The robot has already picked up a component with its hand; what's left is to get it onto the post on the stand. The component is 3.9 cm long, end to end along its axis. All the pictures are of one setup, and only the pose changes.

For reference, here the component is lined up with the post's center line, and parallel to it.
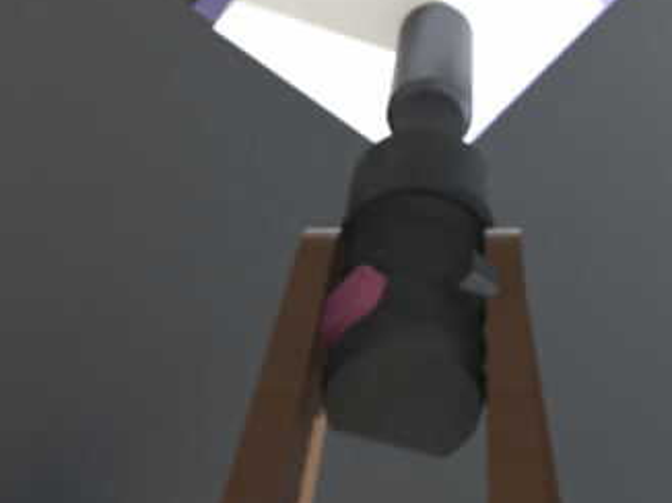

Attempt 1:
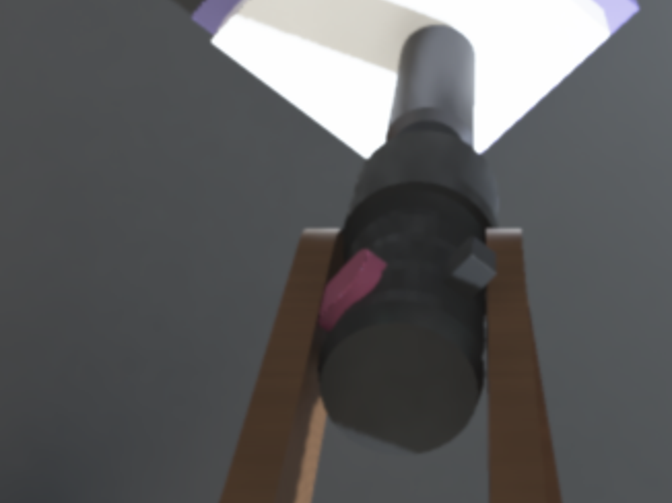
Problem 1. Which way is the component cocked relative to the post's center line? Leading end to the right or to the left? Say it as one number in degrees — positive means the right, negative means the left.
+1
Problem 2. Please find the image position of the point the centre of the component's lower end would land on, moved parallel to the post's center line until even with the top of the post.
(432, 141)

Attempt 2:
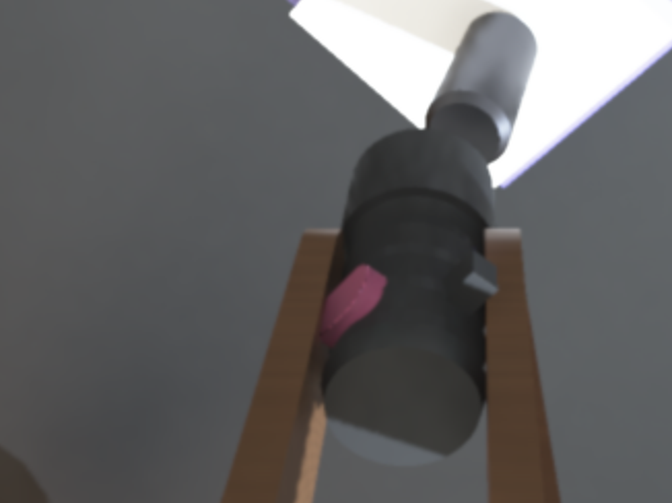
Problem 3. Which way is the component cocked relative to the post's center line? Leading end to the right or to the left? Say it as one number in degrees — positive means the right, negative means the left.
-12
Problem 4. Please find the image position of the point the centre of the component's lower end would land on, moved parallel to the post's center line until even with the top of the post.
(448, 128)

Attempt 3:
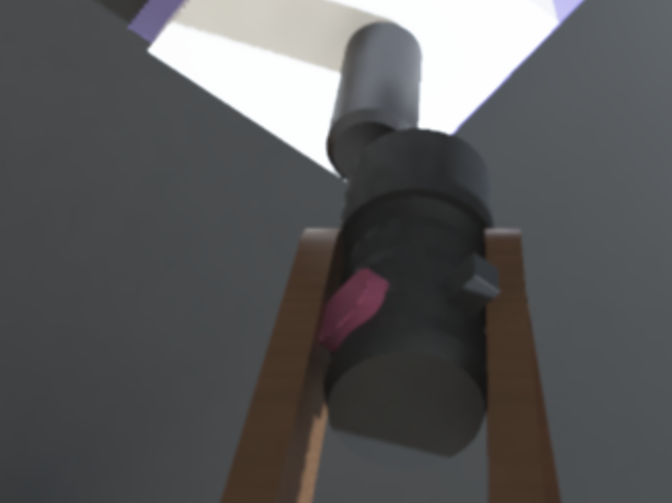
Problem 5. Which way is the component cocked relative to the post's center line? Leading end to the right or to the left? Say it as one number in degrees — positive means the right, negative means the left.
+1
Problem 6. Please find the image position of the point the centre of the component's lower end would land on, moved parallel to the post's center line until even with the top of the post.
(421, 147)

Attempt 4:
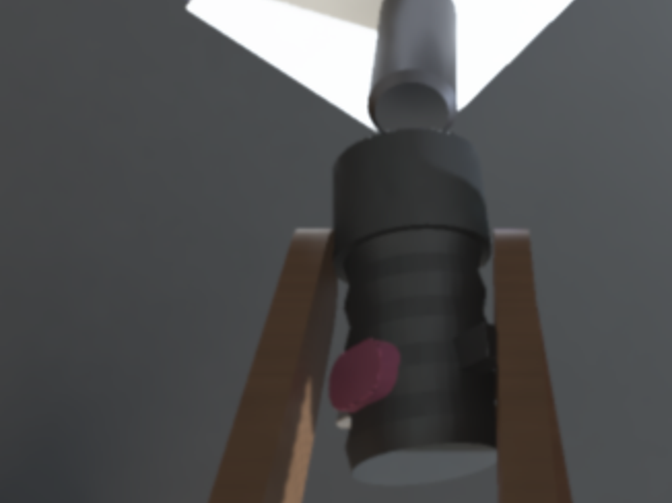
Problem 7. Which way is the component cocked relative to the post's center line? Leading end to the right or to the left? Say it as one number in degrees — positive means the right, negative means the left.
-7
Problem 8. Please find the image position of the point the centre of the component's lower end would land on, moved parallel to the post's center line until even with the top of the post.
(411, 97)

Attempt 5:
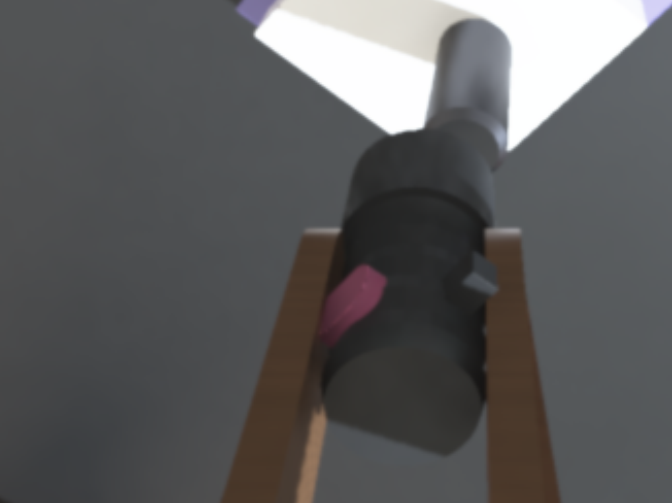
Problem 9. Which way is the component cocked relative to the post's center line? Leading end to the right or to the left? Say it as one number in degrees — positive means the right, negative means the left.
-3
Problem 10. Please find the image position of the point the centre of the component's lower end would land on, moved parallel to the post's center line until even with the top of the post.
(434, 124)

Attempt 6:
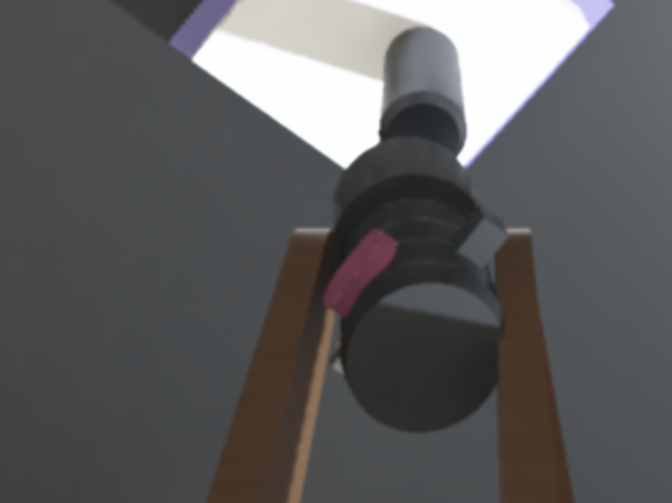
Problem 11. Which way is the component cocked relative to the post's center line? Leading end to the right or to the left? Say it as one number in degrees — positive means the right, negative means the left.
-5
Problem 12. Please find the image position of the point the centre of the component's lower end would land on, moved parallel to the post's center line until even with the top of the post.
(405, 156)

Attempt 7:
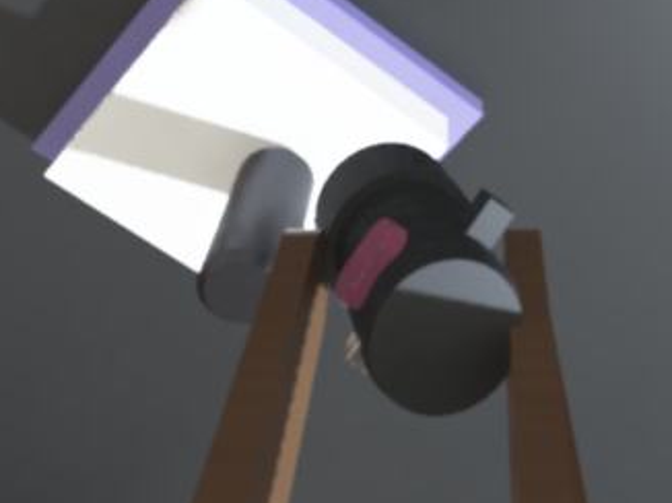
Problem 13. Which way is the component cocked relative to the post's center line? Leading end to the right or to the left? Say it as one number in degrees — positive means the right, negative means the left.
-11
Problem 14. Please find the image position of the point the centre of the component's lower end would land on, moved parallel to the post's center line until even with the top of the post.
(388, 186)
